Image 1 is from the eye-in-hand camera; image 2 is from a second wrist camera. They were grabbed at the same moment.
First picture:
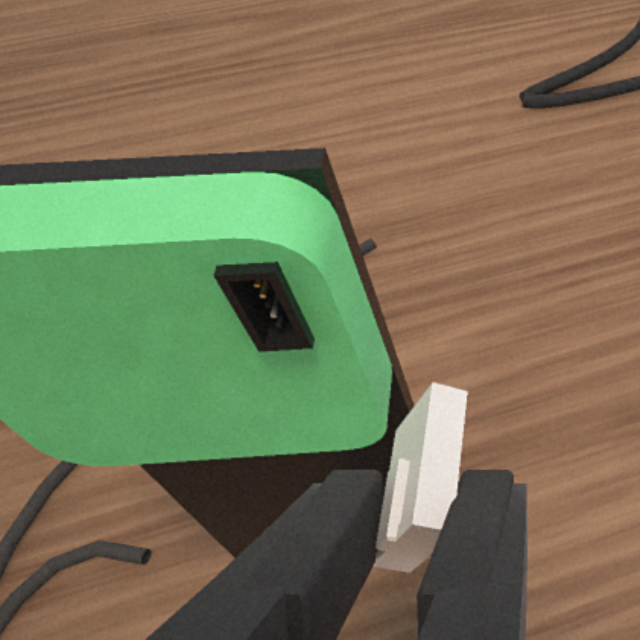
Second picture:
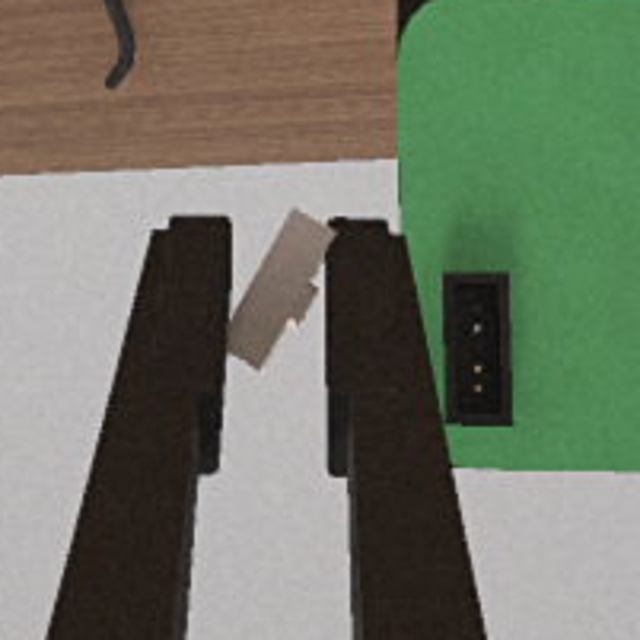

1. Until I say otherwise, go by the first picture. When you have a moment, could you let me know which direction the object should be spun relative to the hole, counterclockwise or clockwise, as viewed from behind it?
Counterclockwise
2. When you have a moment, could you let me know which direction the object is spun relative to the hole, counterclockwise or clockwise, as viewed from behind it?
Clockwise
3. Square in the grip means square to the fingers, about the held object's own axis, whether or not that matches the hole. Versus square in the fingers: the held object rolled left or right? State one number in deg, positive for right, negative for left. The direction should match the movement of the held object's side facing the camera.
+29
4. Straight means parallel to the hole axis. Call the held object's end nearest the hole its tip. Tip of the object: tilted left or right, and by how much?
Right by 4°
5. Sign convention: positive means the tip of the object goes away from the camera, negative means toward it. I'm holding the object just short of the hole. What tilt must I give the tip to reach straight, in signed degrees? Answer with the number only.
2
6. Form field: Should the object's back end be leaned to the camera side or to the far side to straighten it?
The back end should be leaned 2° to the camera side.
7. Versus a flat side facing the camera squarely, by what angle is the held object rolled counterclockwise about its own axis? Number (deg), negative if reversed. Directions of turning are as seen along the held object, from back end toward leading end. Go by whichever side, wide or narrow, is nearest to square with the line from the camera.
-16
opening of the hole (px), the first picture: (266, 314)
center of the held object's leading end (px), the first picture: (430, 410)
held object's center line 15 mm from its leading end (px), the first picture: (416, 513)
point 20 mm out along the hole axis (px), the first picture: (237, 435)
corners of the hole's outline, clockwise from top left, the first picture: (227, 281), (268, 279), (301, 344), (264, 346)
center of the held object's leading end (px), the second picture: (277, 303)
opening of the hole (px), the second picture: (477, 347)
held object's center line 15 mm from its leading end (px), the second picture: (276, 292)
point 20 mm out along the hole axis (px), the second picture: (484, 339)
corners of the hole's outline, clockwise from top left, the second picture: (453, 282), (498, 282), (502, 414), (456, 413)
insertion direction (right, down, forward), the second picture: [0.07, 0.31, 0.95]
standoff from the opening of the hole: 16 mm
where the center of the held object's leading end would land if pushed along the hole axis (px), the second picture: (286, 312)
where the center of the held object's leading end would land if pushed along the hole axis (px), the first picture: (435, 321)
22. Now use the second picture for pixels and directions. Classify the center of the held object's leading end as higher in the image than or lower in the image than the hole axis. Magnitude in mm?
higher, 5 mm
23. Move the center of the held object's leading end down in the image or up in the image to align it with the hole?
down
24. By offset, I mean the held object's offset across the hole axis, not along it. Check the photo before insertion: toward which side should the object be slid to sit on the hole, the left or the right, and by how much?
The right, 25 mm
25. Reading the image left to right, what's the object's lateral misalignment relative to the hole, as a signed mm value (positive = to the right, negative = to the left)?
-25 mm
